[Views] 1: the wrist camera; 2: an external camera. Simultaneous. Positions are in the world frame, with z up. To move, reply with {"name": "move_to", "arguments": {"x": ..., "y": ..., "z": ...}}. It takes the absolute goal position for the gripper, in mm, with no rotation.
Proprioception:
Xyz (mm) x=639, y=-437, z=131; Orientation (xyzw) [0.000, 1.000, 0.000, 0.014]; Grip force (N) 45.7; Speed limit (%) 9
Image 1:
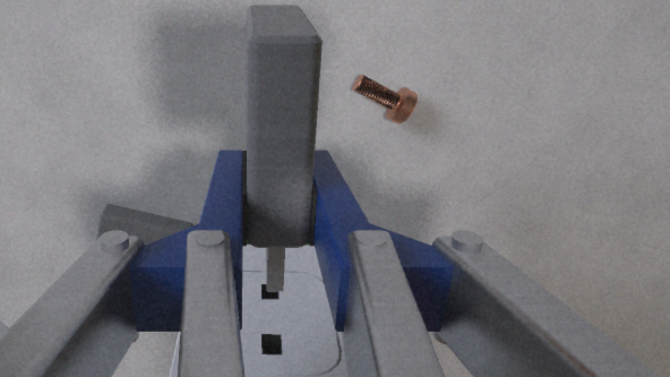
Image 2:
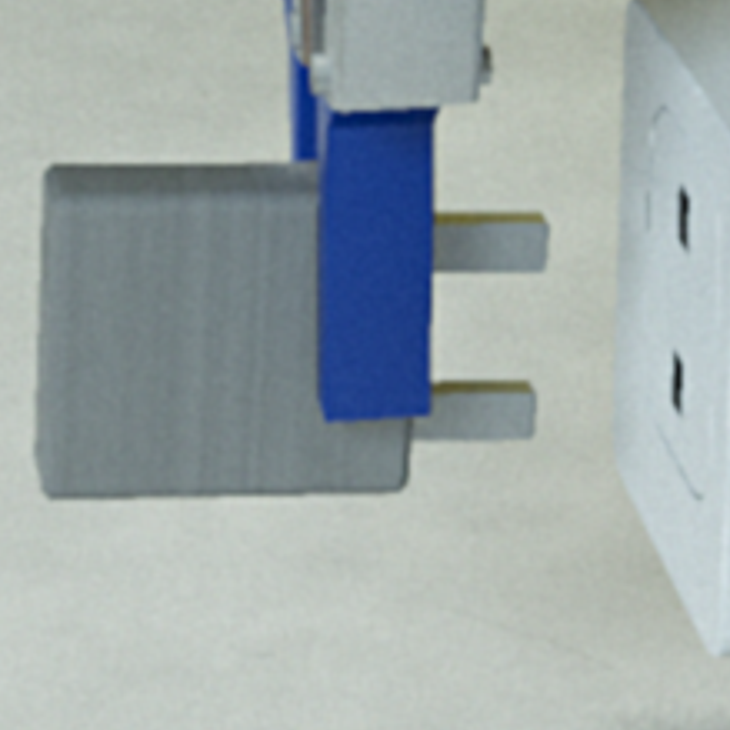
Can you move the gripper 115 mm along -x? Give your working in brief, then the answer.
Now at x=639, y=-437, z=131
Move by x=-115, y=0, z=0
x: 639 - 115 = 524
y: -437 + 0 = -437
z: 131 + 0 = 131
So: {"name": "move_to", "arguments": {"x": 524, "y": -437, "z": 131}}
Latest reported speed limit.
9%
